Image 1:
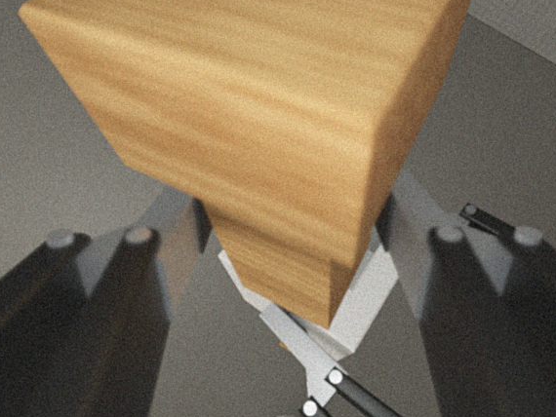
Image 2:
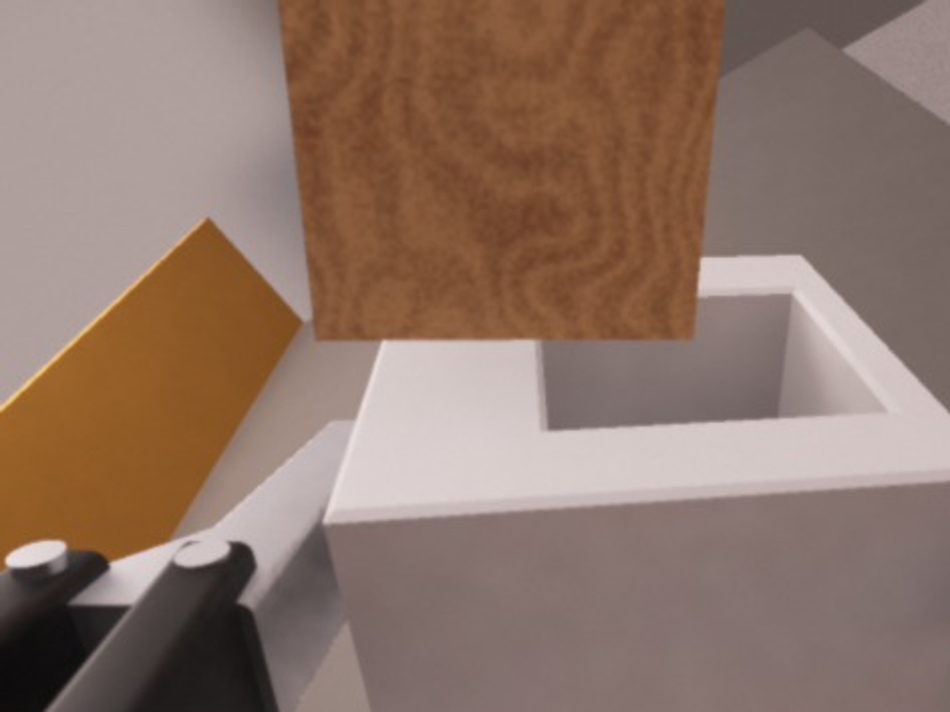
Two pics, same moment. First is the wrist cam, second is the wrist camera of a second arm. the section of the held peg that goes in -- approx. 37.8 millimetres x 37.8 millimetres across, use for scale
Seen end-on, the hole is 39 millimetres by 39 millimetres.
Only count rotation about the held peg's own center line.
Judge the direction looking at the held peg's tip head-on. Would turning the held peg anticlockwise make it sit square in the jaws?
No
